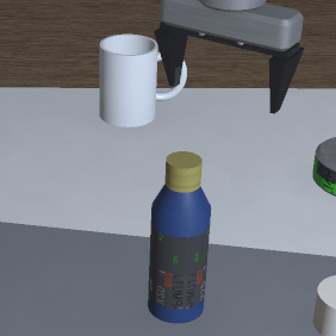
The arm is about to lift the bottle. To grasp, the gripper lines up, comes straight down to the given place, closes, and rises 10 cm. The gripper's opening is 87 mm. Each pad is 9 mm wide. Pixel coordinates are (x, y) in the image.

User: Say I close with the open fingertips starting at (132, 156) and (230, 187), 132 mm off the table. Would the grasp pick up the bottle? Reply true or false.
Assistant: true
